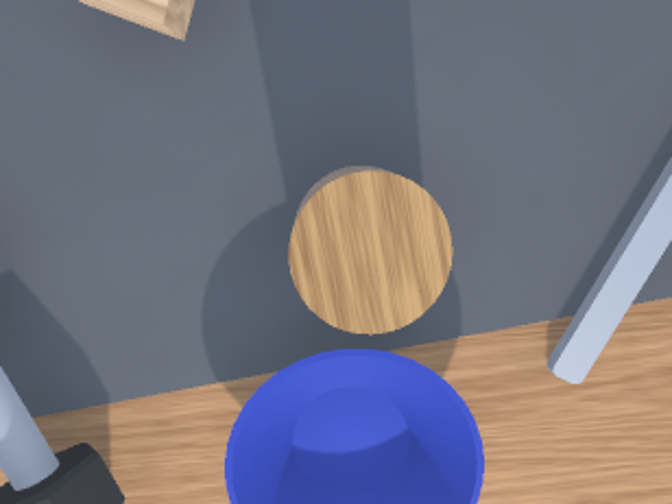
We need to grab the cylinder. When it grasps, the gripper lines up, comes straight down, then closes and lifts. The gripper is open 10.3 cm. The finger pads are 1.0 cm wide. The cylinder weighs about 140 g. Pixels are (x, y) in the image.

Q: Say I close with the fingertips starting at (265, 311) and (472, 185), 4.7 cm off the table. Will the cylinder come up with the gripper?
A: Yes.
